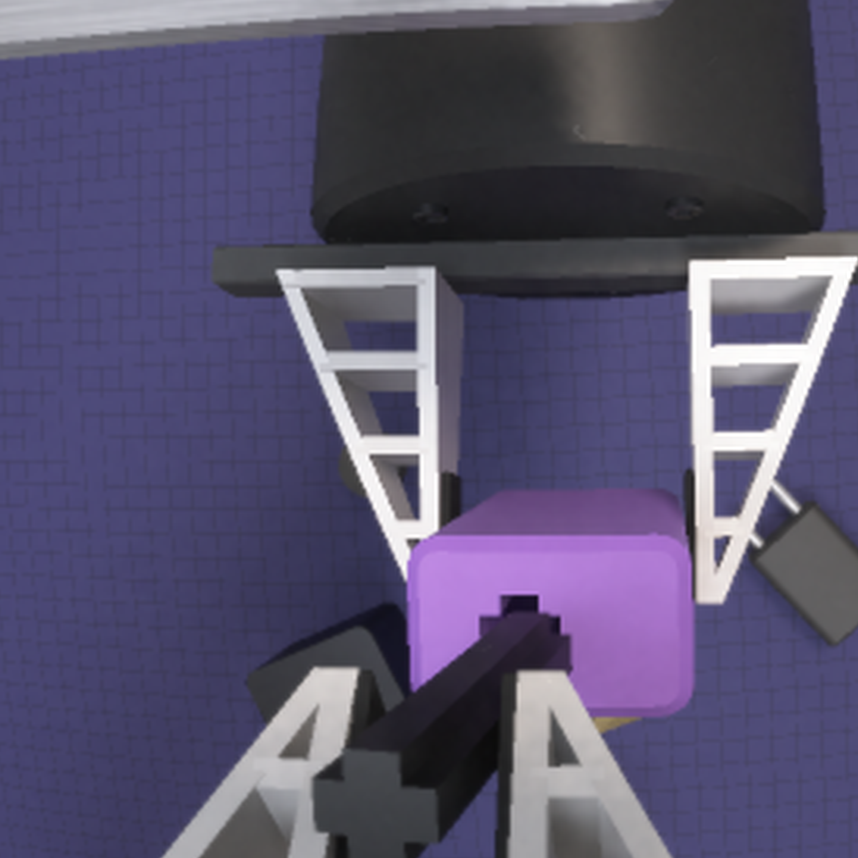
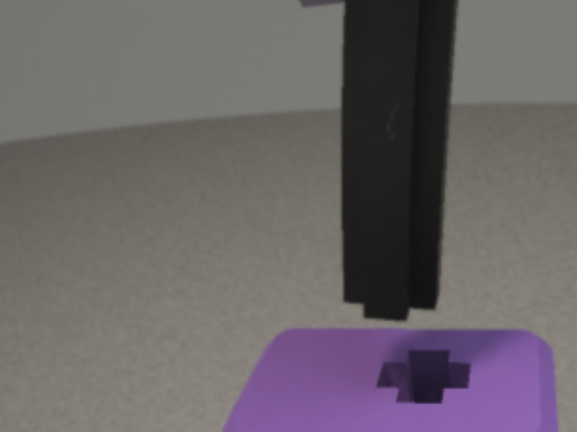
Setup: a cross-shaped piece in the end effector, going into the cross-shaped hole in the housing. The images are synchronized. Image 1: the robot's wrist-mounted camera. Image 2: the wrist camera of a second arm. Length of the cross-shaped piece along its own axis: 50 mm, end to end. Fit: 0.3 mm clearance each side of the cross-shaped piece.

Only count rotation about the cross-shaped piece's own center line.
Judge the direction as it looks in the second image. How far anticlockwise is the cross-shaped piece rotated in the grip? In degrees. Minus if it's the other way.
0
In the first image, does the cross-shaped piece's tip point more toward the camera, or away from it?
Away
